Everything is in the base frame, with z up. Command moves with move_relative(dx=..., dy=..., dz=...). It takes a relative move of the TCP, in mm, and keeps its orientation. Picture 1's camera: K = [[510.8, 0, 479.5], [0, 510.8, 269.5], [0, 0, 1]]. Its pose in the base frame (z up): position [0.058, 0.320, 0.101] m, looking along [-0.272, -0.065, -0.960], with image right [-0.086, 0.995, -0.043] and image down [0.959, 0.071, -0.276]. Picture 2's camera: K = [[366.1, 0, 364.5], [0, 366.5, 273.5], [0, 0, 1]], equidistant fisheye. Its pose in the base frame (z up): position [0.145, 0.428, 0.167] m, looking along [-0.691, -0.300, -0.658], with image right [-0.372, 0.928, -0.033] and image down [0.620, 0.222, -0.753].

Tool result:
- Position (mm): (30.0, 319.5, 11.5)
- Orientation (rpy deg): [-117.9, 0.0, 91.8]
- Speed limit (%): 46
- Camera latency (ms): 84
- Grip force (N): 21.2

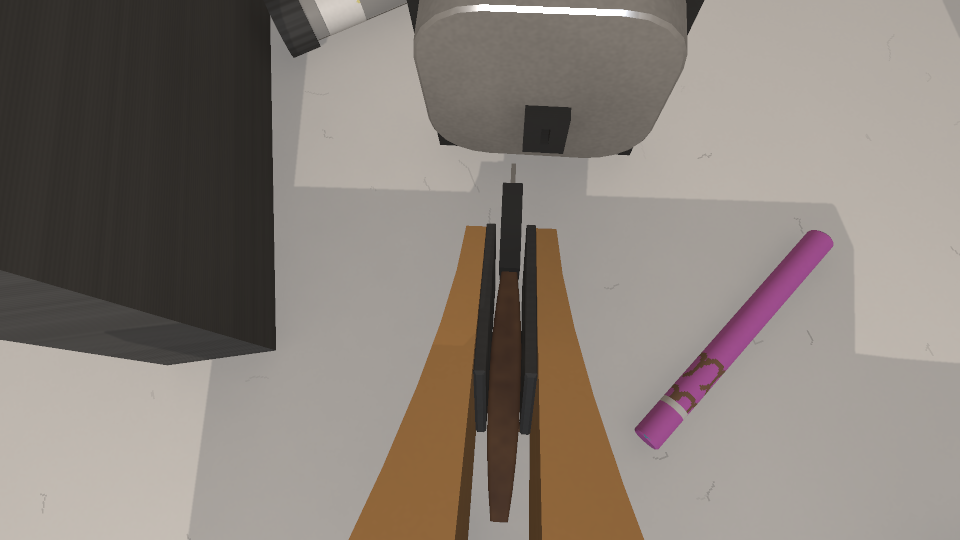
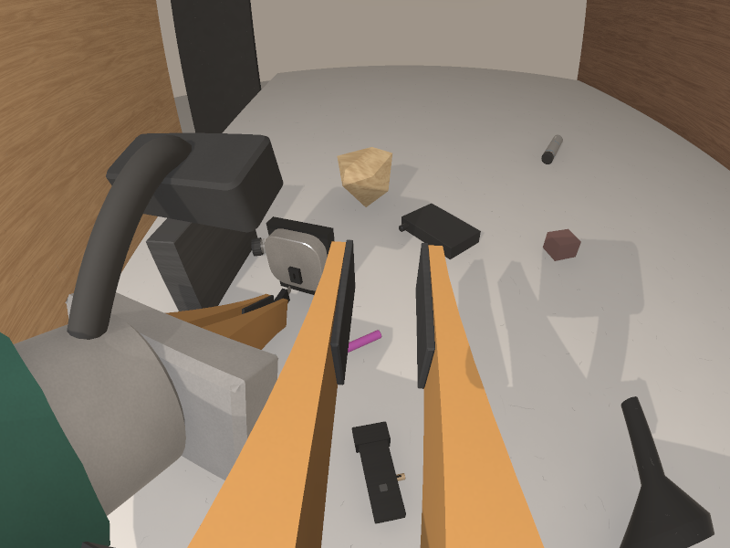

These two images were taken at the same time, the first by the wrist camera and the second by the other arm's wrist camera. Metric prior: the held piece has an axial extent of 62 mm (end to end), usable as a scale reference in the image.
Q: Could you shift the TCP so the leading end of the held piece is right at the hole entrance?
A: move_relative(dx=-0.2, dy=5.1, dz=11.2)

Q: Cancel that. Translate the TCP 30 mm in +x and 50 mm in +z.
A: move_relative(dx=30.0, dy=0.0, dz=50.0)
